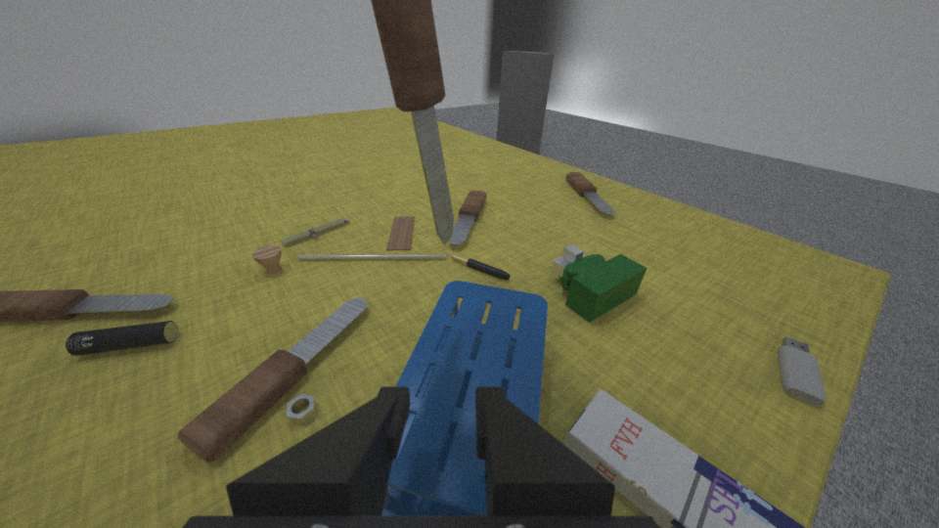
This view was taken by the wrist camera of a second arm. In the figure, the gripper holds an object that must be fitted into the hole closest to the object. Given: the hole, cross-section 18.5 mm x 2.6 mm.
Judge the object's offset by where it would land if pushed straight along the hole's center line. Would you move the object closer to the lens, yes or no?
No
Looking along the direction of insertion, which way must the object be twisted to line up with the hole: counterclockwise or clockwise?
counterclockwise
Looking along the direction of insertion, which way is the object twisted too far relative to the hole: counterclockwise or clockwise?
clockwise
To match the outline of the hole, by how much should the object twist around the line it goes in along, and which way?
Anticlockwise, 7°.
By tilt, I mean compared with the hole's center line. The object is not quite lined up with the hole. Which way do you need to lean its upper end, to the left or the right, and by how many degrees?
To the right, 9°
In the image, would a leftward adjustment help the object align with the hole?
No
